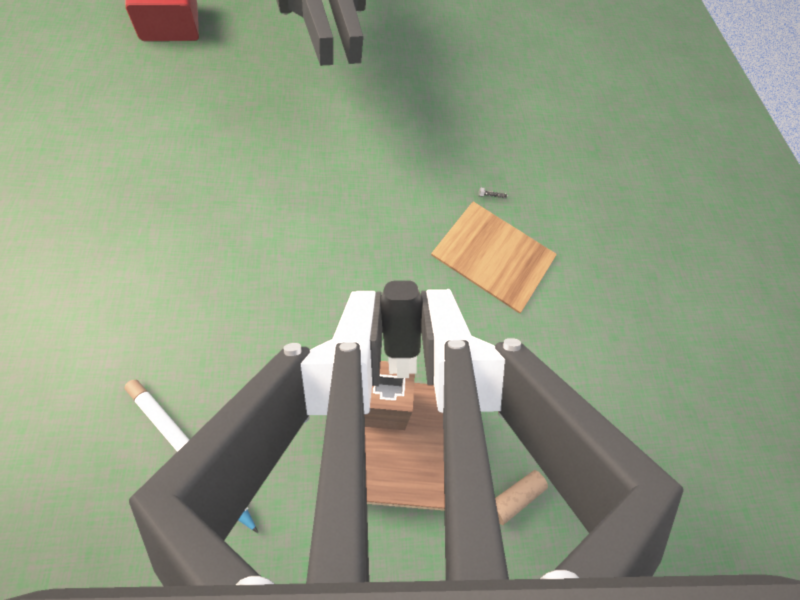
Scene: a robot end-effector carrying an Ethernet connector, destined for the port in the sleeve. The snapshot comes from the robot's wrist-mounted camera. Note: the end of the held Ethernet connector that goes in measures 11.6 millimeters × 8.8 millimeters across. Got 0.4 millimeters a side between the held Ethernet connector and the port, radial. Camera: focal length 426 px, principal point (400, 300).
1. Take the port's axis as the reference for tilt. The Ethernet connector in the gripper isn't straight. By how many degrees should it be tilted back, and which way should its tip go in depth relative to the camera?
15°, tip away from the camera

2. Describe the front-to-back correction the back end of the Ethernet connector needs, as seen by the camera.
Leaning toward the camera

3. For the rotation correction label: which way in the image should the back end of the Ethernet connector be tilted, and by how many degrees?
Right, 6°

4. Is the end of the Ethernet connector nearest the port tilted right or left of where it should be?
right

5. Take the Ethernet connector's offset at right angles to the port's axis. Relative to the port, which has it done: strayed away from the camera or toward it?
away

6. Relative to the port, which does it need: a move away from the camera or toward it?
toward

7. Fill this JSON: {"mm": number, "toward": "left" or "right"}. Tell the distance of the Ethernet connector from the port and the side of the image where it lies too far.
{"mm": 4.6, "toward": "right"}

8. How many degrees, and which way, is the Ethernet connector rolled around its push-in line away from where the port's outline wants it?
5° counterclockwise.

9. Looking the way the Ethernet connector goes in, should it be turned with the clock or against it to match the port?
With it

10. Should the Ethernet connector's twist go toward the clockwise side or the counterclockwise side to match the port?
clockwise
